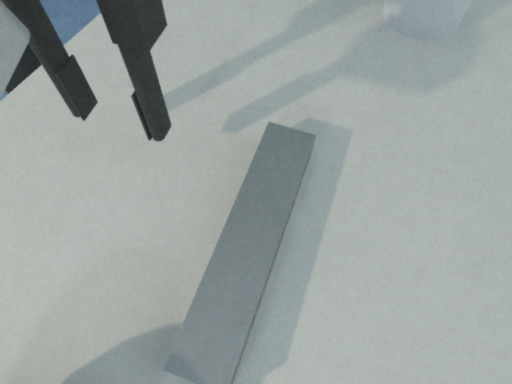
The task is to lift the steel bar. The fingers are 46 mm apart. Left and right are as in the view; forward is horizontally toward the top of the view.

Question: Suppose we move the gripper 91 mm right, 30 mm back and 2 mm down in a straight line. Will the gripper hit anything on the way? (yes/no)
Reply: no
